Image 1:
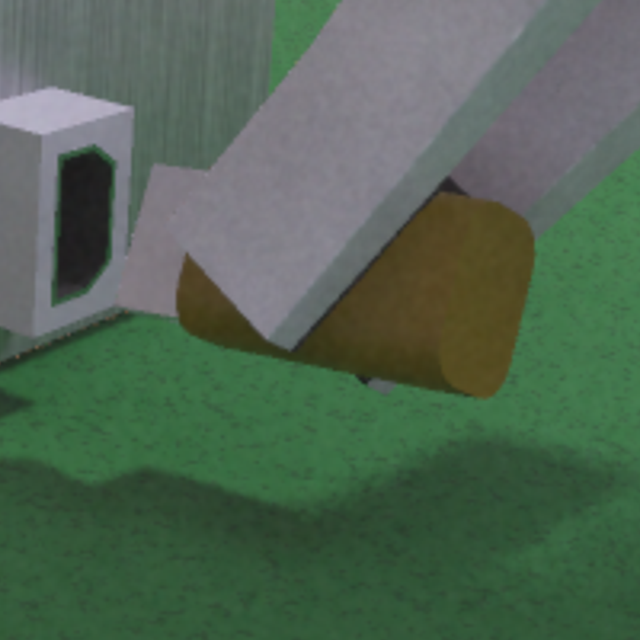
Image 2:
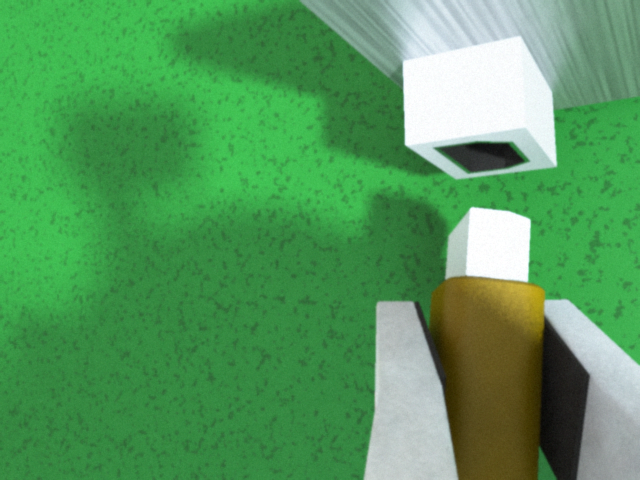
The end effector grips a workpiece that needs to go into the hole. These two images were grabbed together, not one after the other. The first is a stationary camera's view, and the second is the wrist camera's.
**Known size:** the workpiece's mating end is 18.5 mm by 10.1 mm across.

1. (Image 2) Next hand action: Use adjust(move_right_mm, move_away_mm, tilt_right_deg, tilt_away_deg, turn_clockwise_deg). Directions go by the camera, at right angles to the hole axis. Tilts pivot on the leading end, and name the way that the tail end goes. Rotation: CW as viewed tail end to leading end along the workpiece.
adjust(0.1, -0.2, 6, 7, -28)
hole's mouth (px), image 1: [84, 221]
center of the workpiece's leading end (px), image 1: [156, 244]
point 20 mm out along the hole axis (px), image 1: [208, 259]
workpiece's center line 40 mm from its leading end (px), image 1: [421, 289]
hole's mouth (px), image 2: [486, 156]
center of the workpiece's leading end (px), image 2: [488, 225]
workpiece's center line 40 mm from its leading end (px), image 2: [474, 470]
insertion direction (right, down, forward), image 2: [-0.01, -0.99, 0.15]
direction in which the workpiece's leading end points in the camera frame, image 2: [0.11, -0.97, 0.23]
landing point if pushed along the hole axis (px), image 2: [485, 157]
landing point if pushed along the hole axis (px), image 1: [83, 222]
